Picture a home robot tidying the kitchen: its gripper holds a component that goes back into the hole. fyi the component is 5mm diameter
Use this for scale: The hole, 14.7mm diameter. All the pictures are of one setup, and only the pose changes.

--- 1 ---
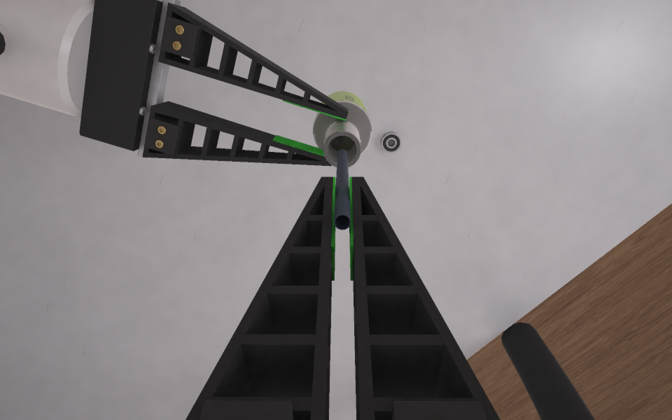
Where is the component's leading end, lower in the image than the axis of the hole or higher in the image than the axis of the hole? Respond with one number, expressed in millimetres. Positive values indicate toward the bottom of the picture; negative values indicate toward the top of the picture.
0.0
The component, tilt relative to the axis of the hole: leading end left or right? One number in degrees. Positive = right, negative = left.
0
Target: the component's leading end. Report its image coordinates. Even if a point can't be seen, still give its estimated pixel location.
(342, 154)
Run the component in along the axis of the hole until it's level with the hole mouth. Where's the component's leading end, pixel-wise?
(342, 150)

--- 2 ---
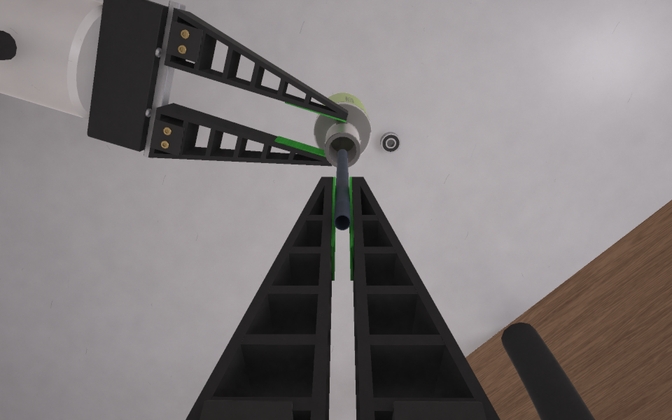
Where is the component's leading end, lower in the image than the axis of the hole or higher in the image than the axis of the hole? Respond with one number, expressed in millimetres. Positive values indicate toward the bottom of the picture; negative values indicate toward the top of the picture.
-1.9
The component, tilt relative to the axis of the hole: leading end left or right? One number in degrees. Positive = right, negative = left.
0
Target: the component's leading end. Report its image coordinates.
(342, 153)
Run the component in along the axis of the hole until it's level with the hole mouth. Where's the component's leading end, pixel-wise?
(342, 146)

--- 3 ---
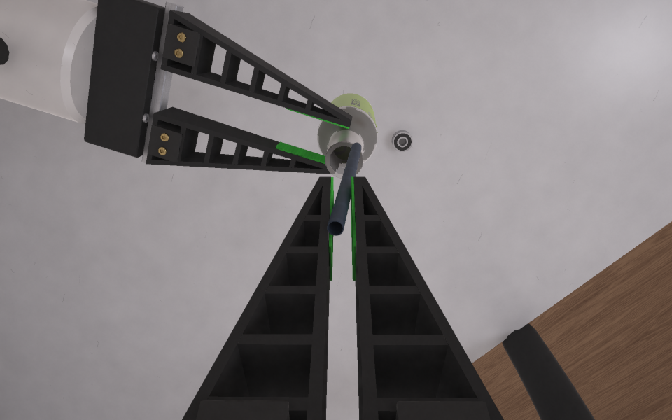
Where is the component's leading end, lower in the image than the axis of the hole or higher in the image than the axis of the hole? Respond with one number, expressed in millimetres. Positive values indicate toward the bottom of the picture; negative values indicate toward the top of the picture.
-7.8
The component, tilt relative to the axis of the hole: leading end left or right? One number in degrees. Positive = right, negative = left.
3
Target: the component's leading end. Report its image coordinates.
(356, 147)
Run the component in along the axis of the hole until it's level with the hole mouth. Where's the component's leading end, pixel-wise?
(356, 145)

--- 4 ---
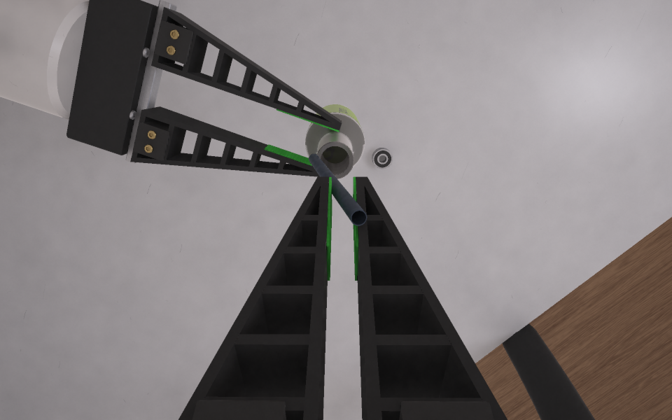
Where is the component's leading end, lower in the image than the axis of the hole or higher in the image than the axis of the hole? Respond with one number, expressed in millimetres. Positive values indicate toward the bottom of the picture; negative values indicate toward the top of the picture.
-2.3
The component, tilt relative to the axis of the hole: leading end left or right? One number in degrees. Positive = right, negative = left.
-11
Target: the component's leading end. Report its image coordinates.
(313, 158)
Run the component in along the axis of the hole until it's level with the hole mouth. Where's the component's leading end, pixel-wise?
(314, 156)

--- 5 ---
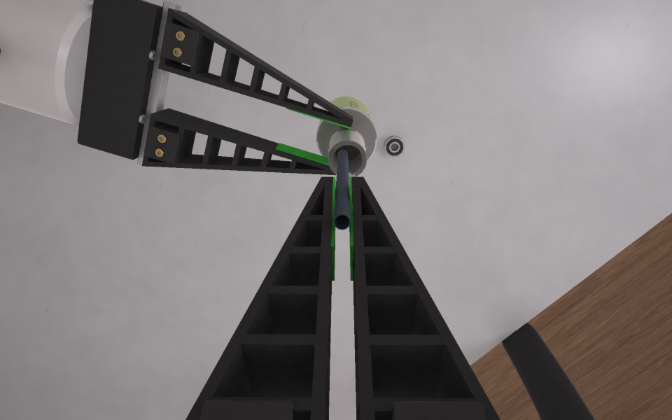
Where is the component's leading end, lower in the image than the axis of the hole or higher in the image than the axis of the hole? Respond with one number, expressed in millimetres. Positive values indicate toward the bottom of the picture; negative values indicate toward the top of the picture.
-3.1
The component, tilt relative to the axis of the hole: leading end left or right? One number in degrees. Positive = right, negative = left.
0
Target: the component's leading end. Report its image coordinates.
(342, 154)
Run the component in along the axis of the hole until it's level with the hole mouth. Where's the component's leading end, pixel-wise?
(342, 153)

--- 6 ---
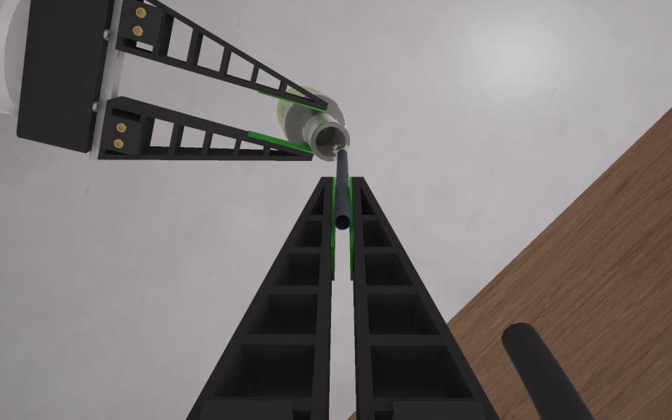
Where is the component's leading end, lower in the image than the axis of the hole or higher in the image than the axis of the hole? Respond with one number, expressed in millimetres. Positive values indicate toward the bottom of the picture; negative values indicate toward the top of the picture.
6.1
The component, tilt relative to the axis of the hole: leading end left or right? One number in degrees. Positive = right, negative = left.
11
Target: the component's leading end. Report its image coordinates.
(342, 154)
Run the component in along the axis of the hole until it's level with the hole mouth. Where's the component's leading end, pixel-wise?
(342, 153)
